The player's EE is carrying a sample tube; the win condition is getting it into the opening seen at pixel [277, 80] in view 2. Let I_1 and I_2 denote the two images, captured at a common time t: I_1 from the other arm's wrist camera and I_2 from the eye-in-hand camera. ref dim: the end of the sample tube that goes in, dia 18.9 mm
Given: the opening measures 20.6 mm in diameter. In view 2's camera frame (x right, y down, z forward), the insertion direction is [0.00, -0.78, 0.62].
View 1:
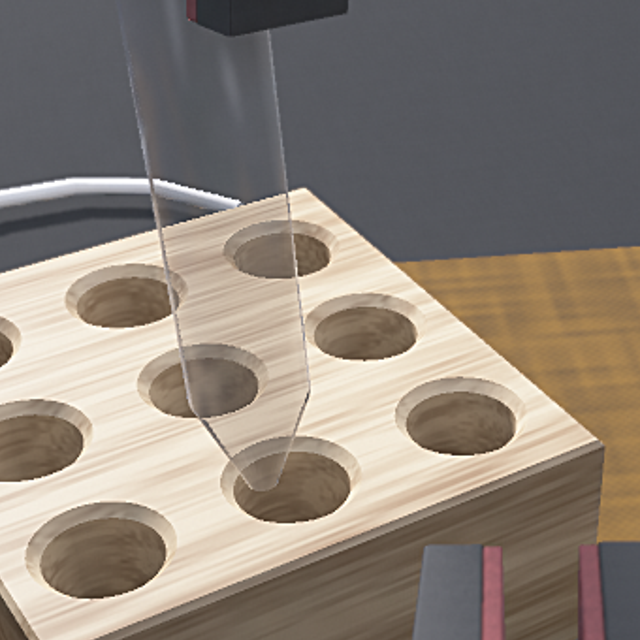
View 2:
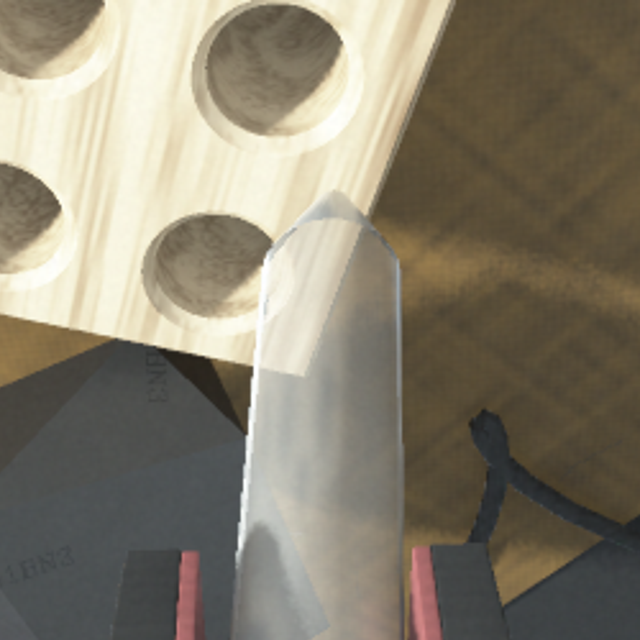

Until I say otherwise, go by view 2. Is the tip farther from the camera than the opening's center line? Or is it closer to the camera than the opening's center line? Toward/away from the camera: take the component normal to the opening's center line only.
farther
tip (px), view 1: (263, 482)
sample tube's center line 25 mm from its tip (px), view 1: (243, 347)
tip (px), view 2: (334, 204)
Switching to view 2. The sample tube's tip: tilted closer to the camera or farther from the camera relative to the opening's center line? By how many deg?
1 degree farther
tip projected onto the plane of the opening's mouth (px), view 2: (331, 160)
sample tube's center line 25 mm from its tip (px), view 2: (329, 315)
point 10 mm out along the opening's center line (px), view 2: (278, 120)
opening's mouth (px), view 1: (291, 478)
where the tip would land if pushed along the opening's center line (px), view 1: (268, 533)
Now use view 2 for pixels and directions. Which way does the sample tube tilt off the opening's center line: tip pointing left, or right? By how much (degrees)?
3 degrees right
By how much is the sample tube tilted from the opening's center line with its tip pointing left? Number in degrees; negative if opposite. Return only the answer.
-3
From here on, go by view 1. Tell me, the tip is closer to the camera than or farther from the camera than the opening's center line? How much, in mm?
14.5 mm closer
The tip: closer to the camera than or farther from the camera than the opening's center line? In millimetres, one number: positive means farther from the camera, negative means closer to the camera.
-14.5
